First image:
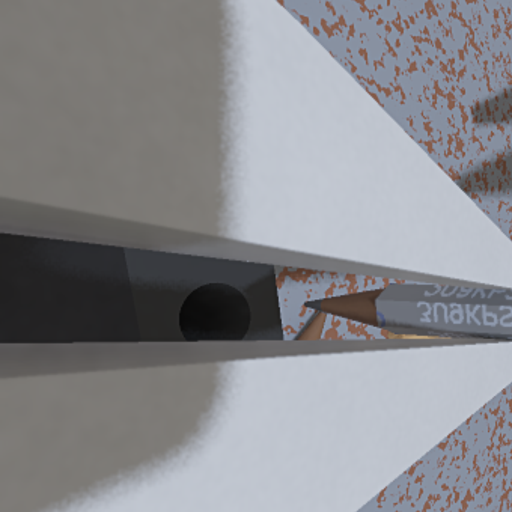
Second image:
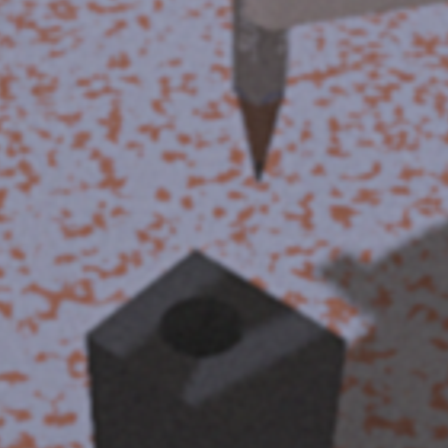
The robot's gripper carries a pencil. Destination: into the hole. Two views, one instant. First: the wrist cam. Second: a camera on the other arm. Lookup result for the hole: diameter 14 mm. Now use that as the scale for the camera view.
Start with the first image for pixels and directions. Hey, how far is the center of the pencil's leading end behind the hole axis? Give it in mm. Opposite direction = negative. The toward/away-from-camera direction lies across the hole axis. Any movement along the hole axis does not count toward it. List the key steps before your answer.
The first image: leading end at (305, 304), hole at (216, 317)
The second image: leading end at (258, 180), hole at (201, 326)
Let g be the gap along the axis, d the offset away from the first image's camera, and s the offset downward in the first image
s ≈ -3.7 mm
In the first image it looks 11.9 mm out along the axis: 0.59 g + 0.81 d + 0.02 s = 11.9
In the second image it looks 21.9 mm out along the axis: 0.7 g - 0.41 d + 0.59 s = 21.9
Solving: g = 30.2 mm, d = -7.2 mm
Answer: -7.2
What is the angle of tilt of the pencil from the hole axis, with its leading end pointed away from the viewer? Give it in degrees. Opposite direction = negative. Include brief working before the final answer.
Leading end at (305, 304)
30 mm back along its center line: (459, 312)
If it were straight, that would be at (455, 314)
The difference has a component of 4.3 px away from the viewer
At about 3.88 px/mm, that's 4.3 / 3.88 = 1.1 mm
Its tail end leans asin(1.1 / 30) = 2° that way, so its leading end points toward the viewer
Answer: -2
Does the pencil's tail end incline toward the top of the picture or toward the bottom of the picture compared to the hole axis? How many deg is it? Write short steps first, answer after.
Leading end at (305, 304)
30 mm back along its center line: (459, 312)
If it were straight, that would be at (455, 314)
The difference has a component of 2.2 px toward the top of the picture
At about 6.4 px/mm, that's 2.2 / 6.4 = 0.3 mm
Its tail end leans asin(0.3 / 30) = 1° that way, so its leading end points toward the bottom of the picture
Answer: up, 1°
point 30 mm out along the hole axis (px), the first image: (336, 327)
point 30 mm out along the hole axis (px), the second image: (204, 185)
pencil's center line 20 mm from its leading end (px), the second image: (260, 72)
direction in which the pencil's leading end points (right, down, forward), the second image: [0.02, 0.68, 0.74]
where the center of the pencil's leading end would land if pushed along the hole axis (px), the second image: (250, 322)
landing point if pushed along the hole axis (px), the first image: (180, 296)
